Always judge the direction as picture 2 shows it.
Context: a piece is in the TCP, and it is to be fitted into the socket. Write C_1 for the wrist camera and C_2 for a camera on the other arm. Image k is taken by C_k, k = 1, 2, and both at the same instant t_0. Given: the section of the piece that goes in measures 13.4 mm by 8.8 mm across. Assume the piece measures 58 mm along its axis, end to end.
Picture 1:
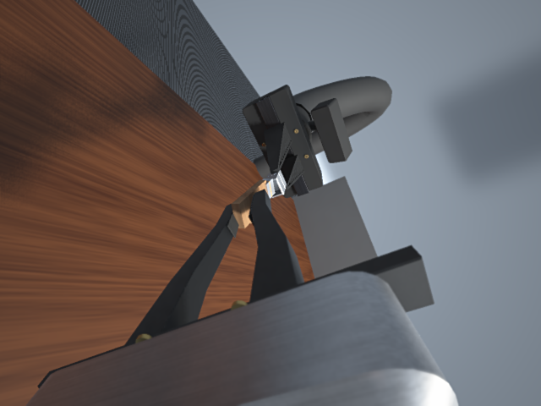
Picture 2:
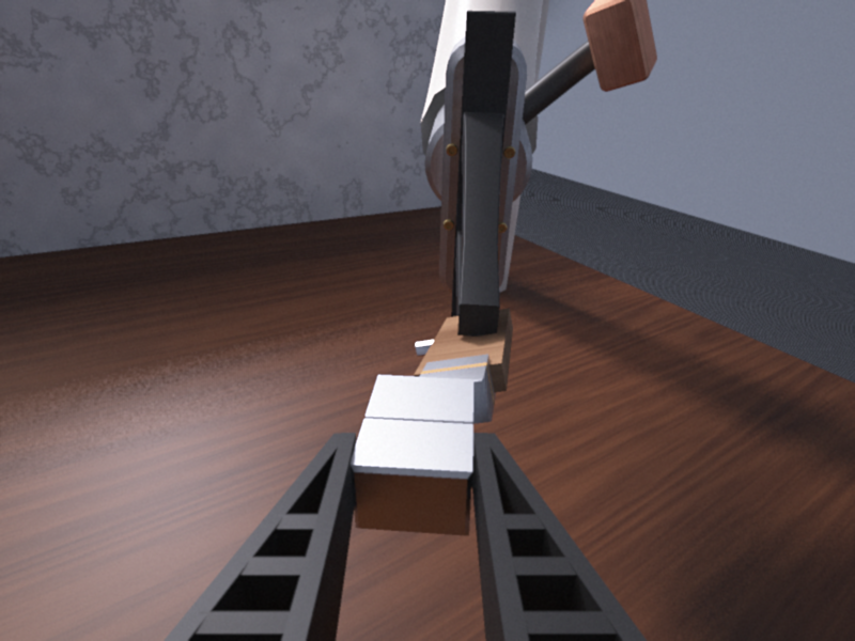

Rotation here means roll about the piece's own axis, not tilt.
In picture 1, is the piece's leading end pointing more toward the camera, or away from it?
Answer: away
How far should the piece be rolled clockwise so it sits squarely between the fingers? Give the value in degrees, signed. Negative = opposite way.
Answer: 16.7
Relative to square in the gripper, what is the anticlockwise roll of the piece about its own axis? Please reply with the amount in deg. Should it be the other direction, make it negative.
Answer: 16.7
